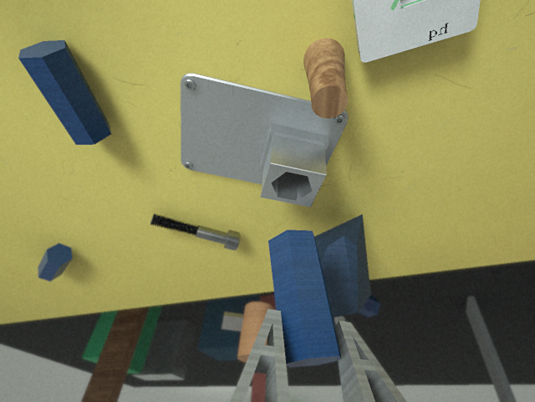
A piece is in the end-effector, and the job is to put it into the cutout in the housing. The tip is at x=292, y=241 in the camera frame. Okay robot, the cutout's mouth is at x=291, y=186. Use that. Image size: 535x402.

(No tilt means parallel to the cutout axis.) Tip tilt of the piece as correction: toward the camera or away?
As correction, the tip should be tilted 7.1° away from the camera.

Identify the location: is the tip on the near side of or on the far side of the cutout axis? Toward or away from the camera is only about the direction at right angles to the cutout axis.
near side

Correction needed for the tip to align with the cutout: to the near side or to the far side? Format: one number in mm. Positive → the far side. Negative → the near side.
4.3

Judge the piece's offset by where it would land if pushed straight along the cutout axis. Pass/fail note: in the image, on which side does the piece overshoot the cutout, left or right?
Right

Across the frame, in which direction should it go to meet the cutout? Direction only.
left

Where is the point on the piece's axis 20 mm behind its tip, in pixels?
x=300, y=285

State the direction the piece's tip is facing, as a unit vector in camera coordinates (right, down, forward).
[-0.10, -0.81, 0.57]

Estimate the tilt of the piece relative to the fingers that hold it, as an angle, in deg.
21.8 degrees

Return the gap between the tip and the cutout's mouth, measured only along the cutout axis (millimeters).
37.7 mm

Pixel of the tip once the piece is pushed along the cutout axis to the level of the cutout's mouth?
x=293, y=181

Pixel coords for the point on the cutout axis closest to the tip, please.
x=290, y=246

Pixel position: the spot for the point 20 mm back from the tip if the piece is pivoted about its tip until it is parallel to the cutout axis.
x=291, y=283

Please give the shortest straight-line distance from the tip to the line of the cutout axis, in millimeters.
4.4 mm
